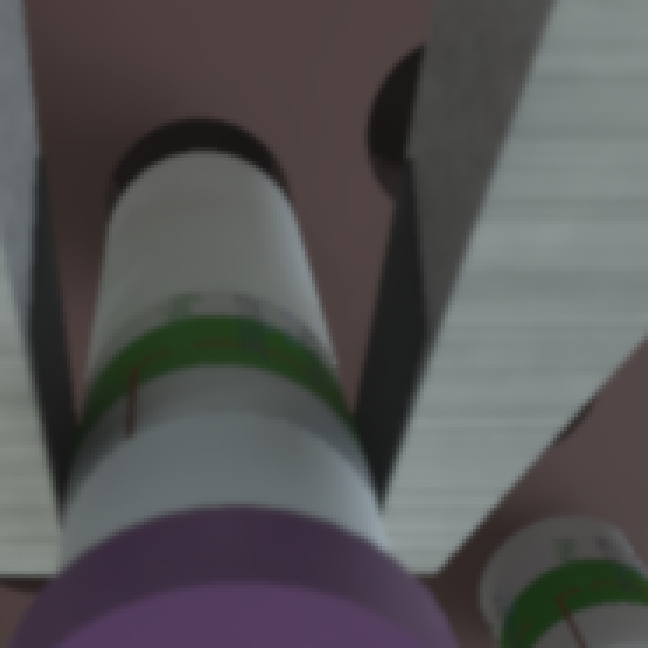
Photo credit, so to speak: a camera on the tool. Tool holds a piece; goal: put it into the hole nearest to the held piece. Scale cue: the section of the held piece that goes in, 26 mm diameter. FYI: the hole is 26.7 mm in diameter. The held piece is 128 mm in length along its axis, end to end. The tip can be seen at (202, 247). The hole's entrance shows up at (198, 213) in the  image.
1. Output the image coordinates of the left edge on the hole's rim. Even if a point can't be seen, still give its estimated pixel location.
(105, 226)
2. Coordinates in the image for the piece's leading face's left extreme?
(118, 259)
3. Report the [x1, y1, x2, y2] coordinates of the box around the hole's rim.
[104, 117, 291, 303]
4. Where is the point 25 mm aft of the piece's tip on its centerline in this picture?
(206, 302)
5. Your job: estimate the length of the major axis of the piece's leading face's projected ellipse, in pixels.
171
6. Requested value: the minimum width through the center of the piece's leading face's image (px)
168
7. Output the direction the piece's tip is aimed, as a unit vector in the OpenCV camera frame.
[-0.02, -0.46, 0.89]
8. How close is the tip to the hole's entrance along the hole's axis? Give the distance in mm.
Hard to tell when looking along the axis: about 0 to 21 mm. A look from the side would help.
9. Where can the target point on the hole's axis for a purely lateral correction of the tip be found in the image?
(201, 233)
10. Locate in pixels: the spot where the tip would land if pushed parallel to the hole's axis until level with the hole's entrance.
(200, 226)
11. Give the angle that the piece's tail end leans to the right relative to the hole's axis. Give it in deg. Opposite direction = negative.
-1
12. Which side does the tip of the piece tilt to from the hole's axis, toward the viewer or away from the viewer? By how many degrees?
1 deg away
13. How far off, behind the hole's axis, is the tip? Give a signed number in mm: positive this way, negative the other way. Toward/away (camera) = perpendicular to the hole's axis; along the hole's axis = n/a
2
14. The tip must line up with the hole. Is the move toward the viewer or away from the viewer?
toward
